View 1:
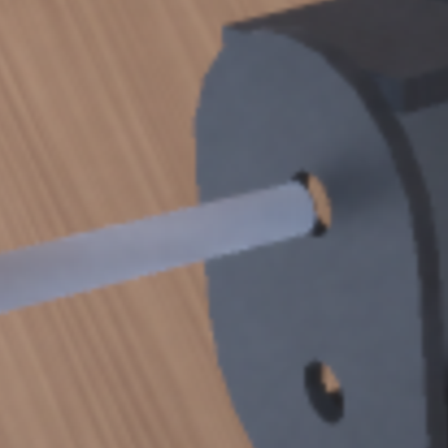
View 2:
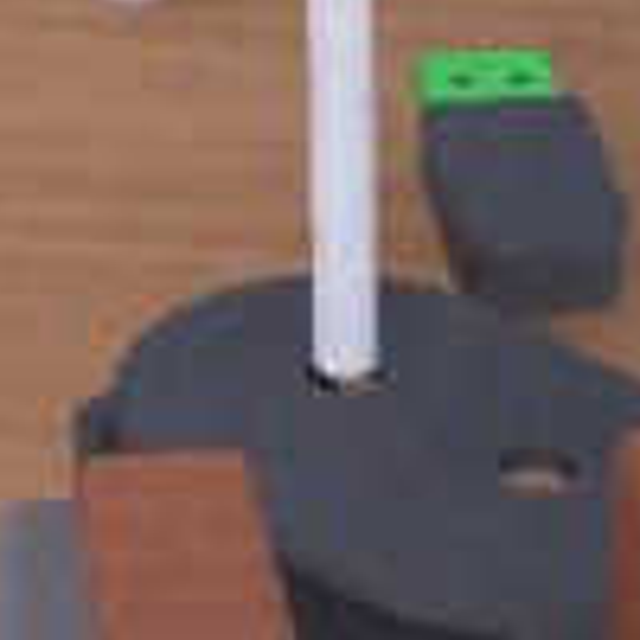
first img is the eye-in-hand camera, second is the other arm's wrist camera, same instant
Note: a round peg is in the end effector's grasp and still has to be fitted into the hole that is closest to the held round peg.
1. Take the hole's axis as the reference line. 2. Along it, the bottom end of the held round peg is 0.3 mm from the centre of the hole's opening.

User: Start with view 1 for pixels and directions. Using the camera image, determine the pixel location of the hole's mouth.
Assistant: (309, 204)

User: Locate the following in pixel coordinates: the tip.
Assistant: (306, 206)

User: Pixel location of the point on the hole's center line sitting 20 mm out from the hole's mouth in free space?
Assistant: (113, 267)

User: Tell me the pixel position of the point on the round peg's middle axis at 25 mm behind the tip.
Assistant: (55, 269)

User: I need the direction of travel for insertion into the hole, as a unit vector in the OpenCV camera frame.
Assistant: [0.85, -0.22, 0.48]

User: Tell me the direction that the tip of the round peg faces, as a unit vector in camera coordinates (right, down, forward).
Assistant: [0.85, -0.16, 0.51]

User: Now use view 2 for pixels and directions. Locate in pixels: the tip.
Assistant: (346, 369)

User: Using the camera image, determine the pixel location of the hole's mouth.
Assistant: (345, 371)

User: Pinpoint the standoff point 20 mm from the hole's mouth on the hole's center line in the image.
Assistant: (354, 134)

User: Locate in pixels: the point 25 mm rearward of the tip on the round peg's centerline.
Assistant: (340, 63)

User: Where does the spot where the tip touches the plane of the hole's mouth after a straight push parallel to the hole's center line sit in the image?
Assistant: (345, 372)

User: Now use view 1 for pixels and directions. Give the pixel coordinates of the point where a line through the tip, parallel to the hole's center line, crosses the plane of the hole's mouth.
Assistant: (308, 205)

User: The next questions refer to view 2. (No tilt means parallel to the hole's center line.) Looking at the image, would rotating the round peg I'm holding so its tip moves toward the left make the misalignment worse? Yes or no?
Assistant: No

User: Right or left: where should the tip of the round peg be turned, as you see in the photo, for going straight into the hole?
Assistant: left

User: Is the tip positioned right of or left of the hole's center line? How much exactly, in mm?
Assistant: 0.0 mm

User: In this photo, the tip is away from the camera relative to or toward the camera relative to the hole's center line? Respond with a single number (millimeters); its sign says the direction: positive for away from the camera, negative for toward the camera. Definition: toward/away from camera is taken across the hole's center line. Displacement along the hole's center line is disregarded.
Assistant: -0.3

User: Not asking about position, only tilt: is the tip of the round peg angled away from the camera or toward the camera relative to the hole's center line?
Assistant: Toward

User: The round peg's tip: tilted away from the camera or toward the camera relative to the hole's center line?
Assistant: Toward

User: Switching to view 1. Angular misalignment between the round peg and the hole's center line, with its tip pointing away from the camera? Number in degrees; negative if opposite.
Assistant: 2
